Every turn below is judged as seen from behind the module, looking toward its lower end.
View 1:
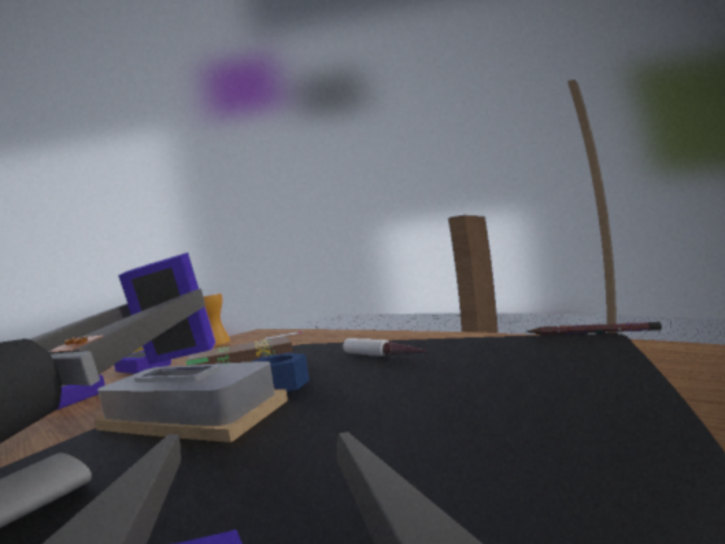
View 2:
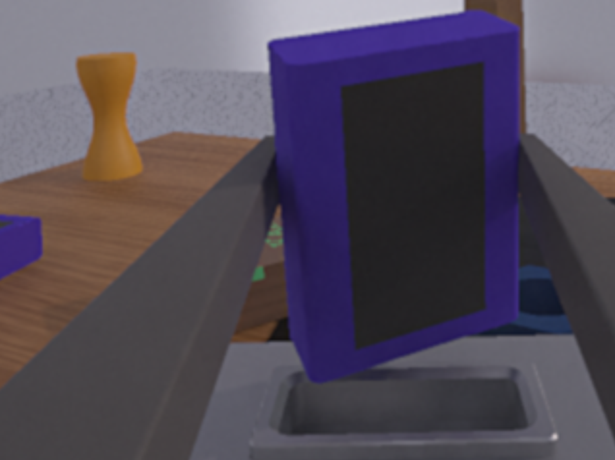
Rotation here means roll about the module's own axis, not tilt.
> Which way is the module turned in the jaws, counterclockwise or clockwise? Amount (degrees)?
counterclockwise, 23 deg
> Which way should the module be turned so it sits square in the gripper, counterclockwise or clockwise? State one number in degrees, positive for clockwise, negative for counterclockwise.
23
